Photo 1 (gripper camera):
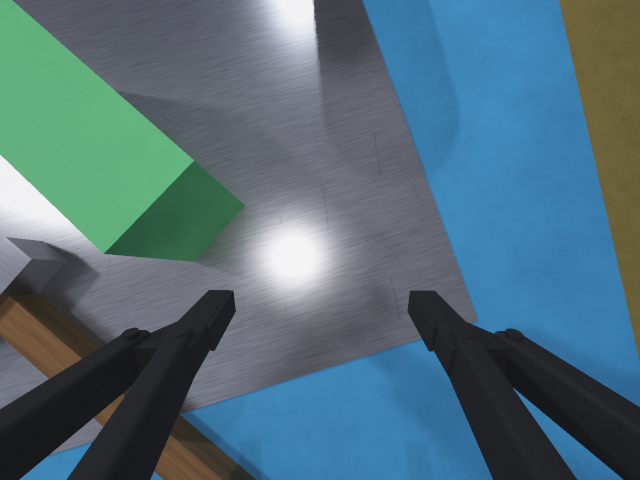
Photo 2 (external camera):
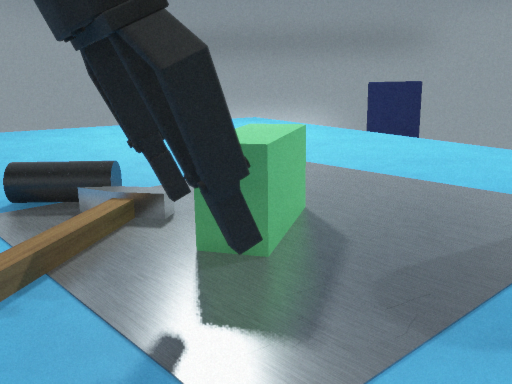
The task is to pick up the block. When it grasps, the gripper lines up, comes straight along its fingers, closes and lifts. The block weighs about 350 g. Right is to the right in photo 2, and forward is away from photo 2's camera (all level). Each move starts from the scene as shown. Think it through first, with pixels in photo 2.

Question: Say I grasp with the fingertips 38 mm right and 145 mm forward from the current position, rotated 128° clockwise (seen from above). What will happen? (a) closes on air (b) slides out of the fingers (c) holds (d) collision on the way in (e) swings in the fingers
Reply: Open fingertips: [228, 159] and [329, 161]
Their height above the table: 46 mm
Way in: clear.
The fingers overlap it by 28 mm from their tips.
Width at the pads: 49 mm
Once gripped, the pads press on it about 5° from head-on.
Weight: about 350 g
Center of mass: [257, 179]
The pads can hold that.
Answer: c

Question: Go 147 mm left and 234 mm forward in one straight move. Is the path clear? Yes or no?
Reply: Path of the gripper's tip: [207, 214] to [72, 146]
Height above the table: 46 mm to 46 mm
Nothing is in the way.
Answer: Yes

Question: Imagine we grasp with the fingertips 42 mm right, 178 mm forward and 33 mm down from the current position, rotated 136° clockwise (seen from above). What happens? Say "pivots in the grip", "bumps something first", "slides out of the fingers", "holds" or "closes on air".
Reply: Open fingertips: [238, 190] and [326, 196]
Their height above the table: 13 mm
Way in: clear.
The fingers overlap it by 38 mm from their tips.
Width at the pads: 47 mm
Once gripped, the pads press on it head-on.
Weight: about 350 g
Center of mass: [257, 179]
The pads can hold that.
Answer: holds

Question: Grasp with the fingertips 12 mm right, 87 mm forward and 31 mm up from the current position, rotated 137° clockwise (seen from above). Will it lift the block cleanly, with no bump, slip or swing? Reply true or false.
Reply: Open fingertips: [184, 125] and [298, 128]
Their height above the table: 77 mm
Way in: clear.
Between the pads: nothing. They close 7 mm short of it.
Answer: false

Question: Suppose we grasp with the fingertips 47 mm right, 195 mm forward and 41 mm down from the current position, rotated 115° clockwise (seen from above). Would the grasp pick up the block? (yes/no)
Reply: Open fingertips: [241, 198] and [329, 197]
Their height above the table: 5 mm
Way in: clear.
The fingers overlap it by 10 mm from their tips.
They only catch its edge, so the first finger pushes it aside.
Answer: no

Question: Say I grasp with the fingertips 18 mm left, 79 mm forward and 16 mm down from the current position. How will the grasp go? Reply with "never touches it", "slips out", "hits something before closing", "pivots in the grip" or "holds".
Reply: Open fingertips: [174, 192] and [212, 221]
Their height above the table: 30 mm
Way in: clear.
The fingers overlap it by 4 mm from their tips.
They meet a corner or a slope.
That's too steep for friction to hold.
Answer: slips out

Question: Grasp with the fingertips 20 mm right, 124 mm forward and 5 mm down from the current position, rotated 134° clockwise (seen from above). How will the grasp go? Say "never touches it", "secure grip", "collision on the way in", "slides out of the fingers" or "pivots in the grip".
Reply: Open fingertips: [203, 170] and [306, 175]
Their height above the table: 41 mm
Way in: clear.
The fingers overlap it by 33 mm from their tips.
Width at the pads: 47 mm
Once gripped, the pads press on it head-on.
Weight: about 350 g
Center of mass: [257, 179]
The pads can hold that.
Answer: secure grip

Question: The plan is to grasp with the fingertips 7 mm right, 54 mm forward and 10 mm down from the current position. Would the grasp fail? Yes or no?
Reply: Open fingertips: [207, 191] and [258, 222]
Their height above the table: 36 mm
Way in: a finger hits the block at [196, 152].
Answer: Yes
